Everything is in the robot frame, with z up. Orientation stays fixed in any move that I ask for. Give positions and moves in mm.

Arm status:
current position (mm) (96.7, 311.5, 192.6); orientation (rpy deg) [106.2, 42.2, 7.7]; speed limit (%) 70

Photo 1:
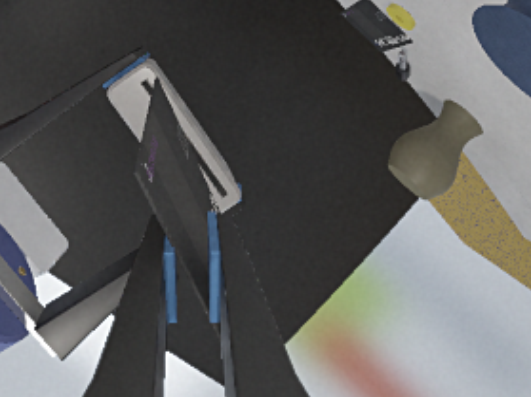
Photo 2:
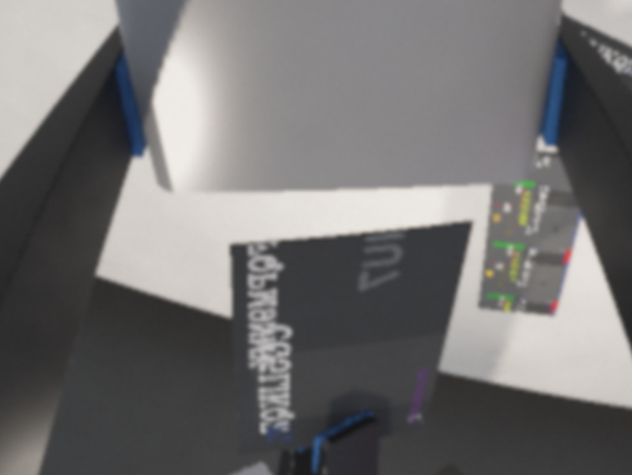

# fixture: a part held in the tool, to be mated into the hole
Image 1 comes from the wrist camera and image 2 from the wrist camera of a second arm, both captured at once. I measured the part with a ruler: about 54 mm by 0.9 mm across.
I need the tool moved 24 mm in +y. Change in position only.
(0.0, 24.0, 0.0)
